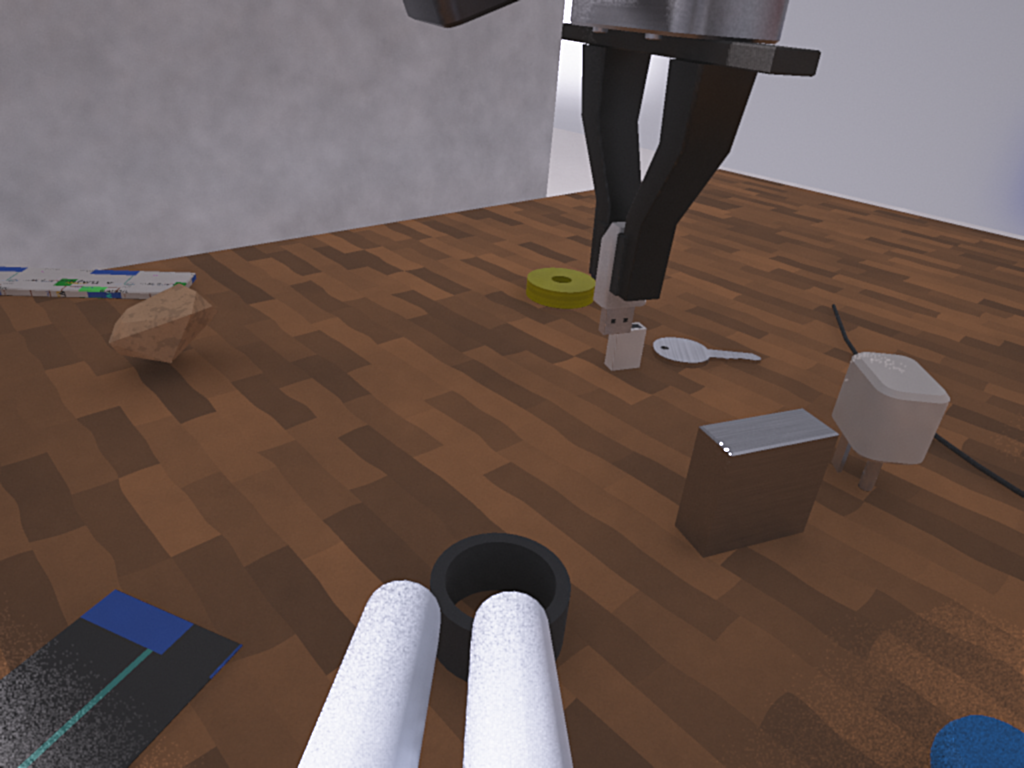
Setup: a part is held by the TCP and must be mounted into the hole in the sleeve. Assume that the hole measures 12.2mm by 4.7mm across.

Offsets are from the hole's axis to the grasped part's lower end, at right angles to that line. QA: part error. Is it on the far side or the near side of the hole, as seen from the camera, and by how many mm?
Near side, 39.1 mm
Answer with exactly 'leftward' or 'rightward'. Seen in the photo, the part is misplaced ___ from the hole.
leftward
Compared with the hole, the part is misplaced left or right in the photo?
Left
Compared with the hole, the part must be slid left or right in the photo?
Right
